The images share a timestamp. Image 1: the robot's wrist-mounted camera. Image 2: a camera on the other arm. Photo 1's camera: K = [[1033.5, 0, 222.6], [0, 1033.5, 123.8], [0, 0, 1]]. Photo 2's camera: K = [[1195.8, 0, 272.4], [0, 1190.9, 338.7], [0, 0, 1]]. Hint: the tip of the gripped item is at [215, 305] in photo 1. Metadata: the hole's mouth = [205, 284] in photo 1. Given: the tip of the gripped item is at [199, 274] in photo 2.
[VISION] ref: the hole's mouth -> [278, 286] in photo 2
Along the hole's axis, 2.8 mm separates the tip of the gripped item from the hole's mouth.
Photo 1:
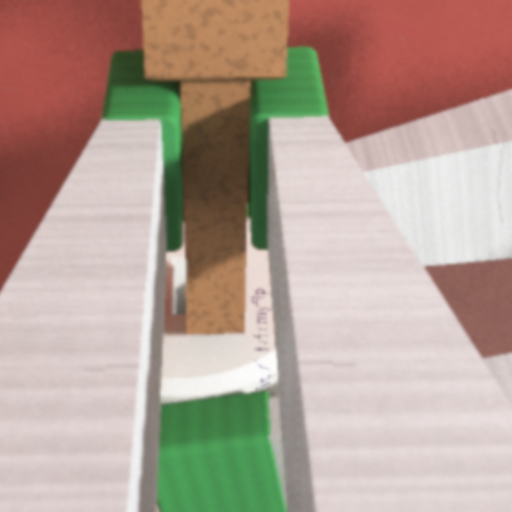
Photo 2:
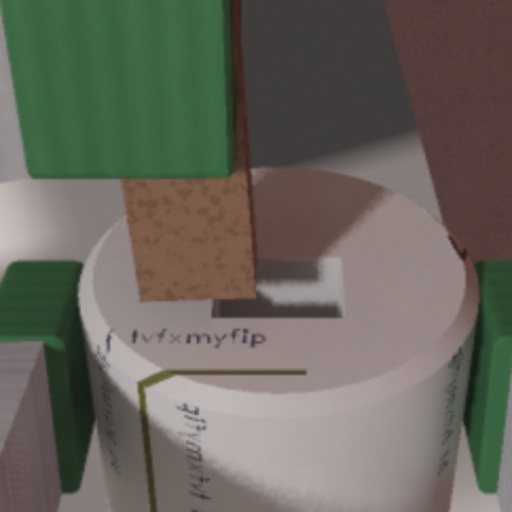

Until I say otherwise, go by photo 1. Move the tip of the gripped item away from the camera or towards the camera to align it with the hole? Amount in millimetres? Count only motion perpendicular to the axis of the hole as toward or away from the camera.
Away, 8 mm
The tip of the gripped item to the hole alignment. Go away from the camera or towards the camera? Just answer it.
Away
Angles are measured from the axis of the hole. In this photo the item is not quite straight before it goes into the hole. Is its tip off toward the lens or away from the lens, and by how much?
Away from the lens, 3°
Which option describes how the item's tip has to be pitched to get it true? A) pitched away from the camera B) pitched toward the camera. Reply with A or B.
B
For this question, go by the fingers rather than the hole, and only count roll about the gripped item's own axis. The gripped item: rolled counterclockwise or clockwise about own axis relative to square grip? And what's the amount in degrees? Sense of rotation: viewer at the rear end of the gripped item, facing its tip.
0 deg
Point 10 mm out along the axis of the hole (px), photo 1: [203, 232]
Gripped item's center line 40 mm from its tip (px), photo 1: [215, 70]
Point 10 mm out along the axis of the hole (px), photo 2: [278, 207]
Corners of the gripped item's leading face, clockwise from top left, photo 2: [146, 252], [256, 248], [255, 297], [140, 302]
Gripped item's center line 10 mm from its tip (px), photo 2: [190, 193]
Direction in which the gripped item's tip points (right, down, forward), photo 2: [0.05, 0.75, 0.66]
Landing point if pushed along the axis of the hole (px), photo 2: [201, 296]
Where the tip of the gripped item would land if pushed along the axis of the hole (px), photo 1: [215, 319]
